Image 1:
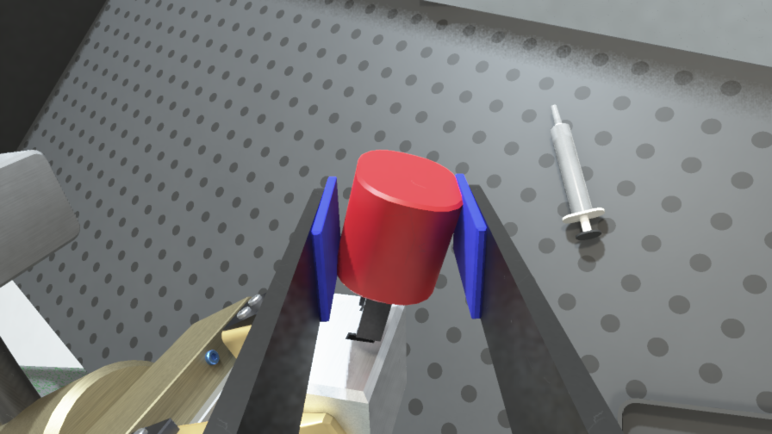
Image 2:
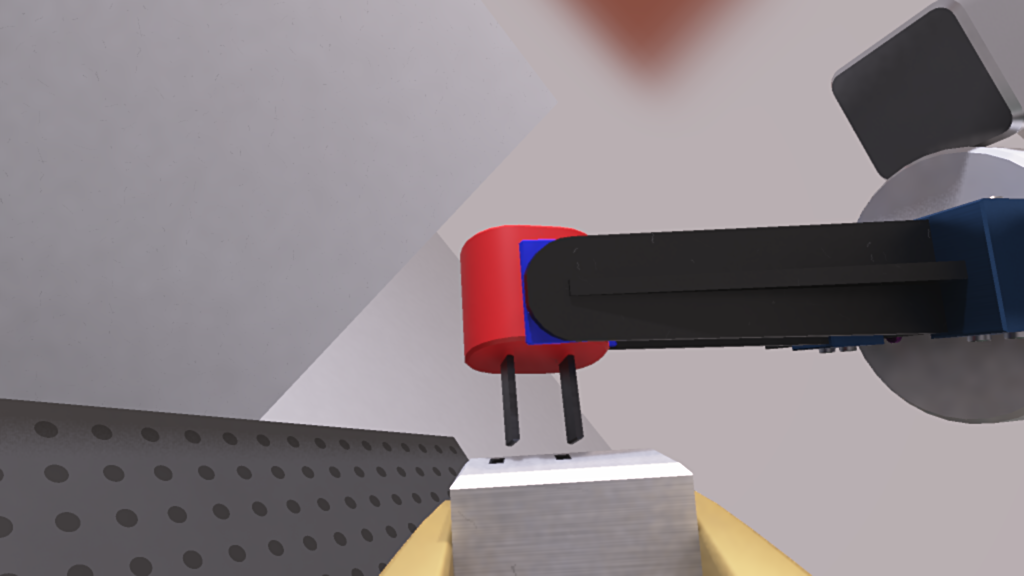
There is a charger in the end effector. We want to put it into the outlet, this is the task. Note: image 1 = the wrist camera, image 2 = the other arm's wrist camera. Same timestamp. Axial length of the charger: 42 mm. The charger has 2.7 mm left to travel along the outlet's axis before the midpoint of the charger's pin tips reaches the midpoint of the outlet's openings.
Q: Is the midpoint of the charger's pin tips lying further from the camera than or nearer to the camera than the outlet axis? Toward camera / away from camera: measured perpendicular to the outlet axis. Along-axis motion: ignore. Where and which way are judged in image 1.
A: nearer
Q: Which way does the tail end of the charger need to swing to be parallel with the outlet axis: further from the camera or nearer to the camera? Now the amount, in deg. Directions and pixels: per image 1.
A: further, 4°
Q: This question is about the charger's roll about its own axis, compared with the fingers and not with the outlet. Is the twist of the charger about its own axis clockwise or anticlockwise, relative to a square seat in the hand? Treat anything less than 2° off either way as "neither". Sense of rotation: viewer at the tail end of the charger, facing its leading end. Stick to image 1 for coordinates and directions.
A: neither
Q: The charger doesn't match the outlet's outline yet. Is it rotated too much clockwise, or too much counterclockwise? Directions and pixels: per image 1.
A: It's rotated too much counterclockwise.
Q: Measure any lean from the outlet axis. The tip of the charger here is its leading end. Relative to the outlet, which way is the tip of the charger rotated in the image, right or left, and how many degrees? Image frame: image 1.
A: Left, 15 degrees
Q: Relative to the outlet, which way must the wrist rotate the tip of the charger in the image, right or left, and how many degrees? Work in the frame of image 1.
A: Right, 15 degrees
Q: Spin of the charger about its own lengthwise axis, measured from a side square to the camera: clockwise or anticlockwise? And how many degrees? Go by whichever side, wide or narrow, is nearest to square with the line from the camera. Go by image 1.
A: anticlockwise, 8°
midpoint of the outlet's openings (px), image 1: (367, 322)
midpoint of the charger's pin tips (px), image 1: (369, 322)
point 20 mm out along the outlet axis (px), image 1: (364, 257)
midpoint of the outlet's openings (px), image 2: (529, 459)
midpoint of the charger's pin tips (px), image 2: (544, 442)
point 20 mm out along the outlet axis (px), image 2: (523, 354)
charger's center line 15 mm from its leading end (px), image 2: (537, 368)
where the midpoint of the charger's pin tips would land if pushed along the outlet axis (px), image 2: (545, 457)
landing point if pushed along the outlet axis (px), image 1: (369, 330)
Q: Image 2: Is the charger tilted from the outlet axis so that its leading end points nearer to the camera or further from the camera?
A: nearer
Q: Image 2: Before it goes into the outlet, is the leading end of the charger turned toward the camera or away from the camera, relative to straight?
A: toward
